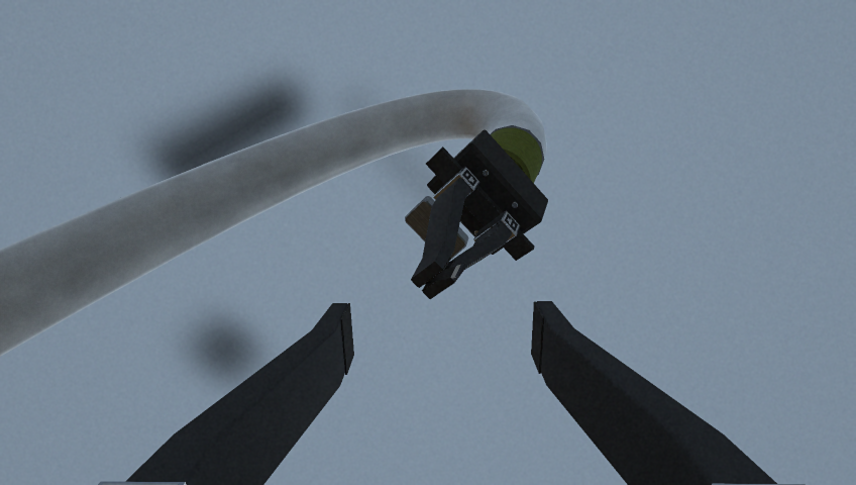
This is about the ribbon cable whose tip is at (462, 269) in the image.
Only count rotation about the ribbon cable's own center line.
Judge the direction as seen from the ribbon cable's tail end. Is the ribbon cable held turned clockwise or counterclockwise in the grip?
Clockwise
